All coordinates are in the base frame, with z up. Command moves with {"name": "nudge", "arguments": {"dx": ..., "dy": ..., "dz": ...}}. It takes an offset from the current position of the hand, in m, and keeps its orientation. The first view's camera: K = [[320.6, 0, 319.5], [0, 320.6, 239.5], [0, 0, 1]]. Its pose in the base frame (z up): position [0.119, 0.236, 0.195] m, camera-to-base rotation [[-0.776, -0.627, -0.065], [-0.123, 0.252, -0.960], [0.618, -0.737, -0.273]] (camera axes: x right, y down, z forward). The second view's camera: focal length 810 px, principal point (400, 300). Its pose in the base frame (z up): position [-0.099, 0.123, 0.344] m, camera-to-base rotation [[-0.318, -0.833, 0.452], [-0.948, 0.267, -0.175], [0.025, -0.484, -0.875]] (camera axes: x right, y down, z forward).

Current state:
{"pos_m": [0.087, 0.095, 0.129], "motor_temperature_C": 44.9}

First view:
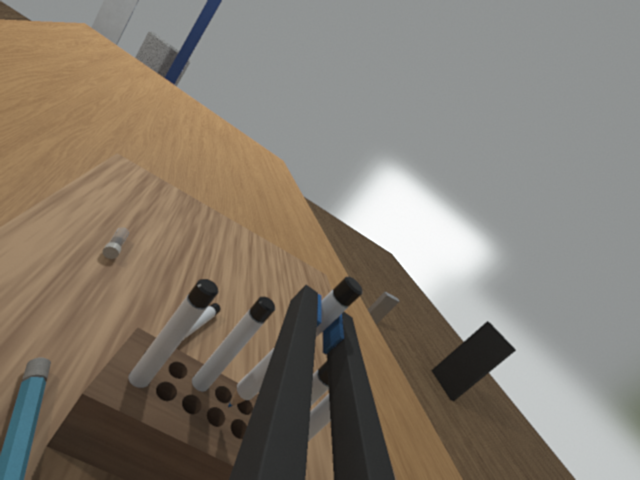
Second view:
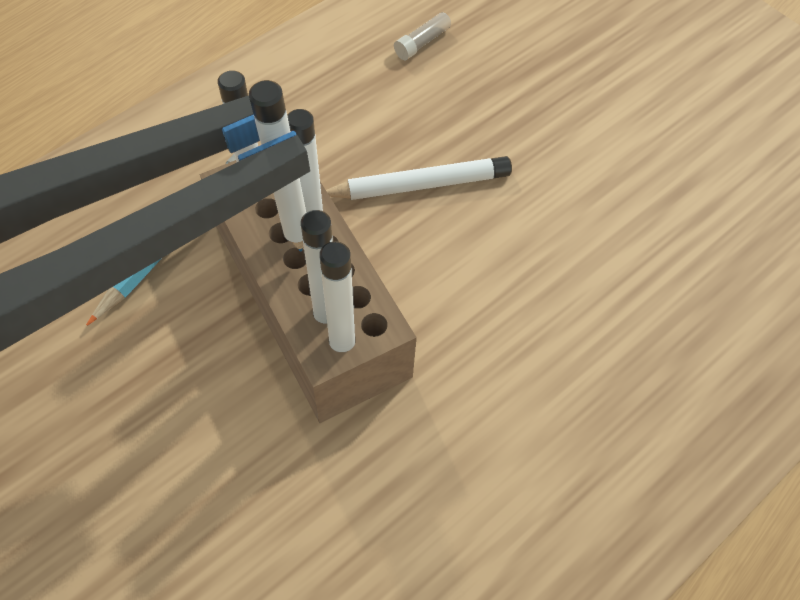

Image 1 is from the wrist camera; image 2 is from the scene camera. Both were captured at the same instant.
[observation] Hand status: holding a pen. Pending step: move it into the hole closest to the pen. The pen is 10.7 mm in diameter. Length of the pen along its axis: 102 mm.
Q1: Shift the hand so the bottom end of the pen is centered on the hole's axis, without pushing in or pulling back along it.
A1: {"name": "nudge", "arguments": {"dx": 0.002, "dy": 0.003, "dz": 0.000}}
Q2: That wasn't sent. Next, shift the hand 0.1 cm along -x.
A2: {"name": "nudge", "arguments": {"dx": -0.001, "dy": 0.000, "dz": 0.000}}
